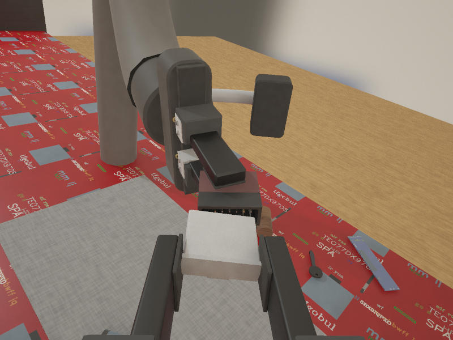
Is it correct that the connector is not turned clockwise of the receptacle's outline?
No

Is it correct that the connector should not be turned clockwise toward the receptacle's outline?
Yes

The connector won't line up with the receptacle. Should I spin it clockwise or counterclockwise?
Spin it 8° counterclockwise.

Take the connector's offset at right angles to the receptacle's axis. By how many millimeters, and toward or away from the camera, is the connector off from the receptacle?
17.9 mm toward the camera.

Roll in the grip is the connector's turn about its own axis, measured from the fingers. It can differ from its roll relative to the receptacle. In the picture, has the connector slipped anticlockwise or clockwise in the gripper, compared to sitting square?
clockwise

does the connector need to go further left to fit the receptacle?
no
